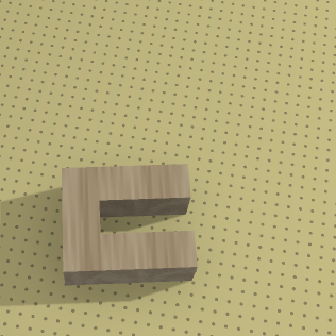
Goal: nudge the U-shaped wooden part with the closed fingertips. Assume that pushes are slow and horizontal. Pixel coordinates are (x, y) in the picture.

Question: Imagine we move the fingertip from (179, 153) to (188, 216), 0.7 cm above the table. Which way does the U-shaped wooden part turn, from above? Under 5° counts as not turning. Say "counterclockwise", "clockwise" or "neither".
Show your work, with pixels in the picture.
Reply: In the picture, it goes mostly down.
The center of mass is at (121, 224). Projected to the push's height, it's at (121, 229).
The push's line passes right of the center of mass.
Pushing down, right of the center of mass, turns it clockwise.
Answer: clockwise
